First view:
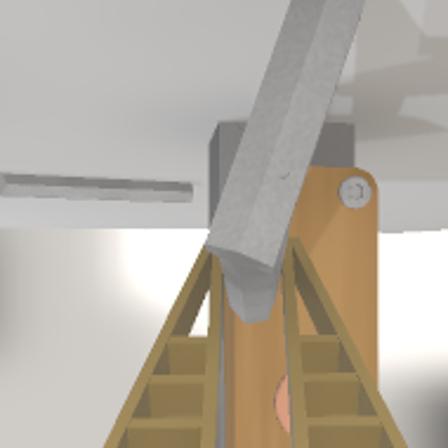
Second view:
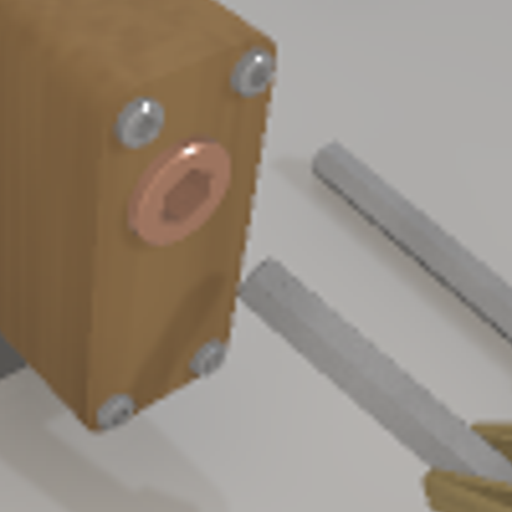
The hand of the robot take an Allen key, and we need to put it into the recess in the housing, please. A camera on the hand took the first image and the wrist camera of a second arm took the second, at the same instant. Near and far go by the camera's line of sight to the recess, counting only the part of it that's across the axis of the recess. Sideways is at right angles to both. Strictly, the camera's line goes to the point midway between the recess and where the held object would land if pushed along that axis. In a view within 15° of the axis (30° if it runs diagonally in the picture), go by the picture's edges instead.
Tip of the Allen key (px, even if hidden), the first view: (253, 302)
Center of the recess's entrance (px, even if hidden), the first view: (316, 403)
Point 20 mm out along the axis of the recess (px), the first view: (334, 419)
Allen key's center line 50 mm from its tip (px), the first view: (252, 265)
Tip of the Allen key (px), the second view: (255, 277)
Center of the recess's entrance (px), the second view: (186, 196)
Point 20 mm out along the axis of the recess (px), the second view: (282, 278)
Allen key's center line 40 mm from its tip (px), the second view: (444, 442)
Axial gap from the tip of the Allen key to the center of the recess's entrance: 3.6 mm
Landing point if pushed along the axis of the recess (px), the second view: (240, 264)
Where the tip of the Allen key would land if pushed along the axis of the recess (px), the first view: (251, 302)
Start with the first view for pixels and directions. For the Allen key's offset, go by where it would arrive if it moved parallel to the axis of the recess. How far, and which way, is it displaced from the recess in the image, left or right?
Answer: 13.9 mm left
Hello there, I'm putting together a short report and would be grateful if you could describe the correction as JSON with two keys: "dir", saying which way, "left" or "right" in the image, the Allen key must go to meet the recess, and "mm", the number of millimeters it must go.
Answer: {"dir": "right", "mm": 13.9}
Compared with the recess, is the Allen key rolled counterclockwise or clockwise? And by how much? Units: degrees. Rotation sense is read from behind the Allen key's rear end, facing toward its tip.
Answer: Clockwise, 20°
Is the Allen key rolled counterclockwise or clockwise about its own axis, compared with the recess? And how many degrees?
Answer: Clockwise, 20°
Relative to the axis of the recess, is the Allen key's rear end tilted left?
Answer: Yes
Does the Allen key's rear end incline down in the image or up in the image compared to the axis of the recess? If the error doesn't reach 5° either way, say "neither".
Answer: Up
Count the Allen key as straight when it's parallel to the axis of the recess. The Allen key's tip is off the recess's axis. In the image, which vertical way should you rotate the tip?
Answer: Up
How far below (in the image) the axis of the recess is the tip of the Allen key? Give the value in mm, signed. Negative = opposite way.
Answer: -21.7
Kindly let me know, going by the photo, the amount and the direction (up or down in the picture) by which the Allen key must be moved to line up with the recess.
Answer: Down, 21.7 mm
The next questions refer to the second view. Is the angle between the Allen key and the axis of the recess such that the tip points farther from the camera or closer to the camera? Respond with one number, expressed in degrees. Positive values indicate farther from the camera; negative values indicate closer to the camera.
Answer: -11
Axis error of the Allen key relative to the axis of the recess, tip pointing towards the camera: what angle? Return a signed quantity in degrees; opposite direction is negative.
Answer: 11
